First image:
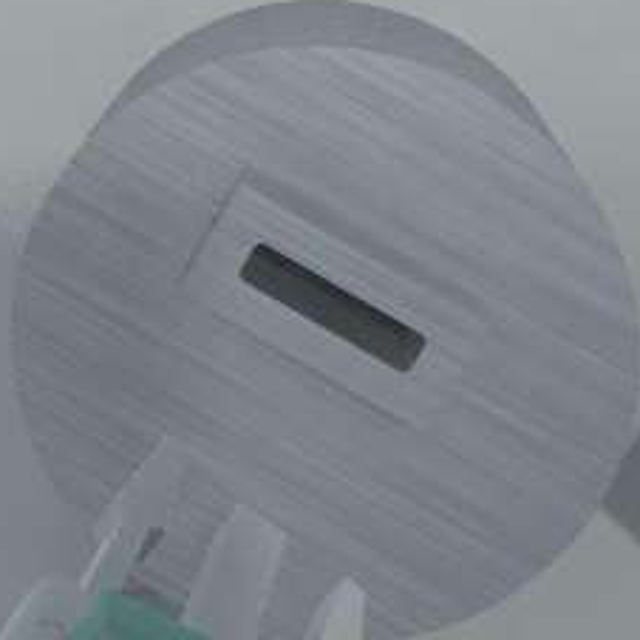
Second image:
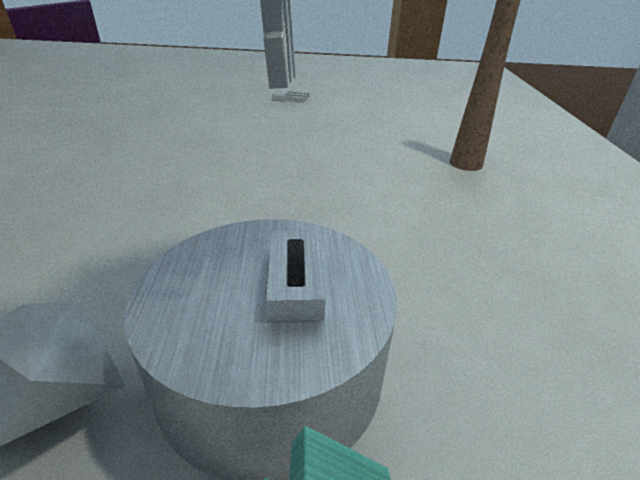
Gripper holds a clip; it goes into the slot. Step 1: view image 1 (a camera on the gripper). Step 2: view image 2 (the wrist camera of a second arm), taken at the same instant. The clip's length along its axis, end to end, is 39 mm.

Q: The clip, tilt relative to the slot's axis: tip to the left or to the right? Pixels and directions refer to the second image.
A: right
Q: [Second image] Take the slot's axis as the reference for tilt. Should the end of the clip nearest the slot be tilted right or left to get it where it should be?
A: left
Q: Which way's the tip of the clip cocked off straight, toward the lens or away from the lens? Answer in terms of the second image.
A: Toward
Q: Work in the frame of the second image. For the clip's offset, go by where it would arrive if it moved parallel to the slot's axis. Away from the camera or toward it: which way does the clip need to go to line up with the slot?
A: toward
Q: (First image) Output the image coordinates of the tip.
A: (250, 533)
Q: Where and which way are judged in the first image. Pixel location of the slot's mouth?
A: (332, 307)
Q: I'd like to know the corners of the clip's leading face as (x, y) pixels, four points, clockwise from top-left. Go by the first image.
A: (166, 437), (367, 593), (336, 630), (138, 474)
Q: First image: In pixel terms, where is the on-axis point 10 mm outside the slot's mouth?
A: (332, 338)
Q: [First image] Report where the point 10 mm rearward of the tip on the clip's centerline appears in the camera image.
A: (227, 599)
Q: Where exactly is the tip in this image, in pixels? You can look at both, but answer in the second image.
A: (283, 82)
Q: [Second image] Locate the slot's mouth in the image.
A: (295, 261)
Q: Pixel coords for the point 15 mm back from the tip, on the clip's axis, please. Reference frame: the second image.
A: (278, 18)
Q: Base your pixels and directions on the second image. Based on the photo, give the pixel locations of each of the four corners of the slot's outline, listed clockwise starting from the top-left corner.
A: (287, 239), (303, 239), (305, 286), (286, 287)
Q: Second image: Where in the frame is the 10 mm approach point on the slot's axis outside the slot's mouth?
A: (295, 236)
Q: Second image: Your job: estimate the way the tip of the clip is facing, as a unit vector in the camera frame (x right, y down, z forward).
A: [0.05, 0.88, 0.47]
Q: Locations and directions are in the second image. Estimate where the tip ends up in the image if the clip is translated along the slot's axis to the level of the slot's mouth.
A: (287, 249)
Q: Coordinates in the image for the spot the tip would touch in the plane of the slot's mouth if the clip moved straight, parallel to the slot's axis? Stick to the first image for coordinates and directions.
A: (276, 299)
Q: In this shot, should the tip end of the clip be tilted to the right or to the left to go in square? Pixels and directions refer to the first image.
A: It should be tilted to the left.
